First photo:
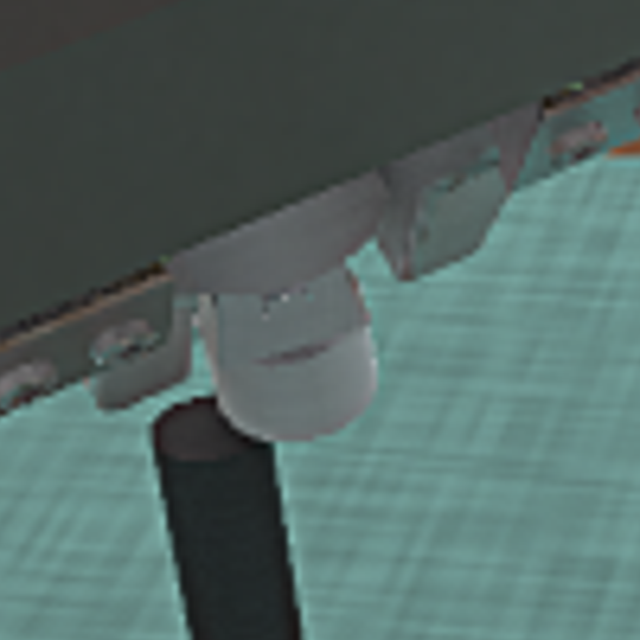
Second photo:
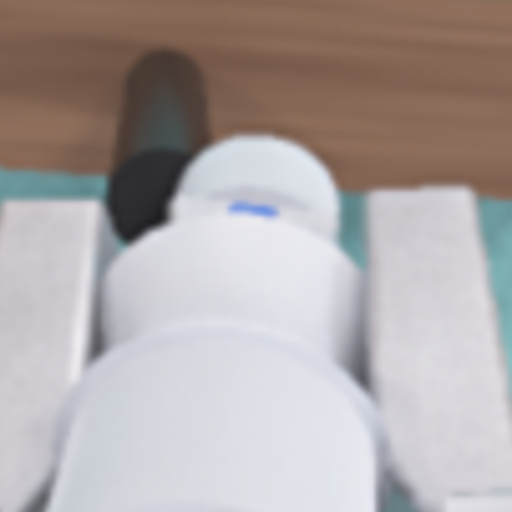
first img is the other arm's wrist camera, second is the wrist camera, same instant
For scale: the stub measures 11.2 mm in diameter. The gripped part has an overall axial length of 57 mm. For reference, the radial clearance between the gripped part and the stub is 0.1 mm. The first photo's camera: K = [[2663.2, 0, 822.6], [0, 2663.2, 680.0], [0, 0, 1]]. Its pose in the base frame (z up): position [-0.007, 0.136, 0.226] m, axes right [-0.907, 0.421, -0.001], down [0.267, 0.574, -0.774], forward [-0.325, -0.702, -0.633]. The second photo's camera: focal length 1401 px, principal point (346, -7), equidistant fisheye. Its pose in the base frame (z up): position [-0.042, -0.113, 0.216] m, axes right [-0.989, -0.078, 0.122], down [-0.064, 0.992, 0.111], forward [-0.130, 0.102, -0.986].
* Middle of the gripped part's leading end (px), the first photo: (298, 384)
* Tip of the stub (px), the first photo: (209, 427)
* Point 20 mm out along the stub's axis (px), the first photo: (176, 240)
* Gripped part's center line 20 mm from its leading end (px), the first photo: (260, 230)
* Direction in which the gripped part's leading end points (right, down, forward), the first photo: [0.01, 0.59, 0.80]
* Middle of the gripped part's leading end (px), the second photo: (257, 208)
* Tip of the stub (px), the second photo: (162, 204)
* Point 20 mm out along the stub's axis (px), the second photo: (161, 266)
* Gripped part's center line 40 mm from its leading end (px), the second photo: (221, 466)
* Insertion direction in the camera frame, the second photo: [-0.12, -0.11, 0.99]
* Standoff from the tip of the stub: 1.9 mm
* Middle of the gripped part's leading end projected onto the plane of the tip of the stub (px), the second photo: (256, 203)
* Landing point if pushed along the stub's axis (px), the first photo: (300, 401)
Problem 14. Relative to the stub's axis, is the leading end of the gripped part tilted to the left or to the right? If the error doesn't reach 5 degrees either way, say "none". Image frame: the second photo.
Right
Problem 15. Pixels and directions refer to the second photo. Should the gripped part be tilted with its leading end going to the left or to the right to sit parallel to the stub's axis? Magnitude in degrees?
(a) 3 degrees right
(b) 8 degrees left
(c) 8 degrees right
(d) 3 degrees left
b
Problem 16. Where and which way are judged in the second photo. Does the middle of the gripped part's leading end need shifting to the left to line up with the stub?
Yes
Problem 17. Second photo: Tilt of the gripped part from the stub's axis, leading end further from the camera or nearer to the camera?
Nearer
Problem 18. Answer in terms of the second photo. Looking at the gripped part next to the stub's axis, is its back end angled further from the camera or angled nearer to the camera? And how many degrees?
Further, 12 degrees
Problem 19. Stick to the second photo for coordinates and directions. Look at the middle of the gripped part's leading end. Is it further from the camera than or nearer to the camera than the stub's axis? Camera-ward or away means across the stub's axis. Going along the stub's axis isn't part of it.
Further
